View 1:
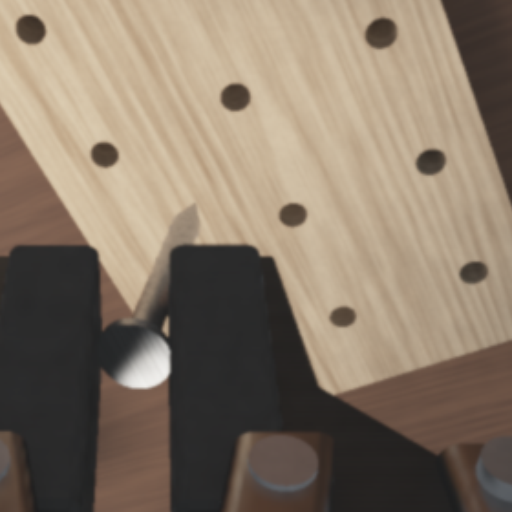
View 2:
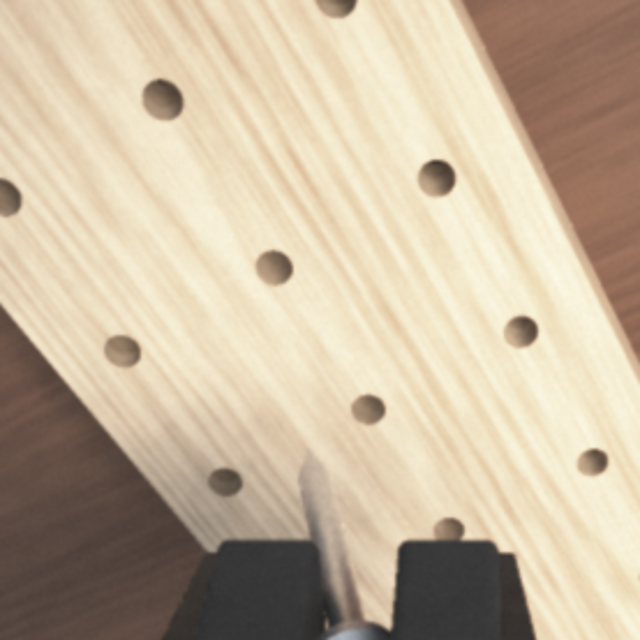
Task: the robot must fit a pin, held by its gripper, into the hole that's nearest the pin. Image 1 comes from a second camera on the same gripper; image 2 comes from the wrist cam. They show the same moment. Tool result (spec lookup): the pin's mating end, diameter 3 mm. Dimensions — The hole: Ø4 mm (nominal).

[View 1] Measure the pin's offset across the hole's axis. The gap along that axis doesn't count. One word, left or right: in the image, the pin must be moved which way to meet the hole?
right

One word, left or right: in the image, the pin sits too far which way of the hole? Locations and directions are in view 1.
left

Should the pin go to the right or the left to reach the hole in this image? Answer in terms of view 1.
The right

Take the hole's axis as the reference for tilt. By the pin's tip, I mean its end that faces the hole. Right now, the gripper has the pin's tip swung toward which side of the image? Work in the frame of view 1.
Right

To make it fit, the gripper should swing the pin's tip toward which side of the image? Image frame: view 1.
Left

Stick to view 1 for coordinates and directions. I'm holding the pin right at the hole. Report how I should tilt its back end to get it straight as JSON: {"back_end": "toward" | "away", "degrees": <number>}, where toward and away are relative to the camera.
{"back_end": "away", "degrees": 3}

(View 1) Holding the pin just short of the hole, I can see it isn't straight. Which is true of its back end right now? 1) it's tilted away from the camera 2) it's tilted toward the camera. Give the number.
2

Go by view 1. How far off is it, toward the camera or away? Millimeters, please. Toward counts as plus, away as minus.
+2.8 mm

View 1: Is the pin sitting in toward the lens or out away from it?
in
